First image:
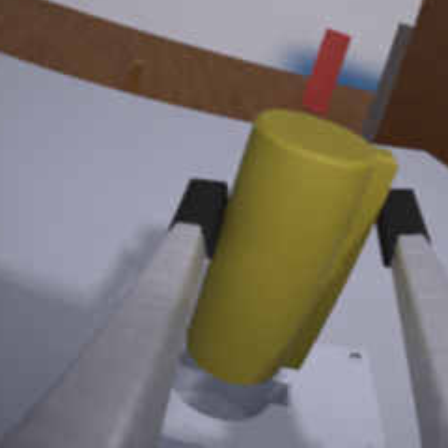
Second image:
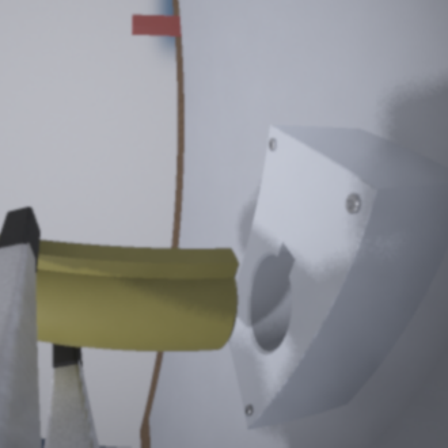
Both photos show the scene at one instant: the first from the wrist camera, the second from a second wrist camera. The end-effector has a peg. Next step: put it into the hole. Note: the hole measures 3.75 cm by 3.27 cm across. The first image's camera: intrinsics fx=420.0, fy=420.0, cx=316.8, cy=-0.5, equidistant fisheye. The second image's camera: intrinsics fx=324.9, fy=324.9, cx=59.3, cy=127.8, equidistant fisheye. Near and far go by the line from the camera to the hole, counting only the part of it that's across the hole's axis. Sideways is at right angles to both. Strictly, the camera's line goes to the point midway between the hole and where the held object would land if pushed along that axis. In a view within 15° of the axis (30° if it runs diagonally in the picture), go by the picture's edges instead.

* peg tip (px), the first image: (234, 349)
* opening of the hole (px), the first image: (223, 378)
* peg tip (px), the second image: (222, 304)
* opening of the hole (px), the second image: (266, 303)
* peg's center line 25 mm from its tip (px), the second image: (146, 305)
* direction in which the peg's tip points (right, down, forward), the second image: [0.98, 0.04, -0.19]
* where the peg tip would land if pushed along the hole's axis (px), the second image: (265, 301)
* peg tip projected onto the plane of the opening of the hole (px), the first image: (223, 376)
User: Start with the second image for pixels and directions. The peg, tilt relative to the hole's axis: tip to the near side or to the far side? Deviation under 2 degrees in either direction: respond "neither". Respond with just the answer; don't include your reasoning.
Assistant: neither
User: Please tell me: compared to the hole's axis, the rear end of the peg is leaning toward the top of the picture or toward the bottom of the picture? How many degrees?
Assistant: 0 degrees
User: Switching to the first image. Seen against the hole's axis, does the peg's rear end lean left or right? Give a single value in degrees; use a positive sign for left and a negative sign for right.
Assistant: 0
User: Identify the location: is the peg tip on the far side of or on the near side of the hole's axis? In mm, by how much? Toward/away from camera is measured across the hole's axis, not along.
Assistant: 1.2 mm to the far side
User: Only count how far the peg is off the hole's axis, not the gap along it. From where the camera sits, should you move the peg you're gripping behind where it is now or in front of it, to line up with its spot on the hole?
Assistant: In front
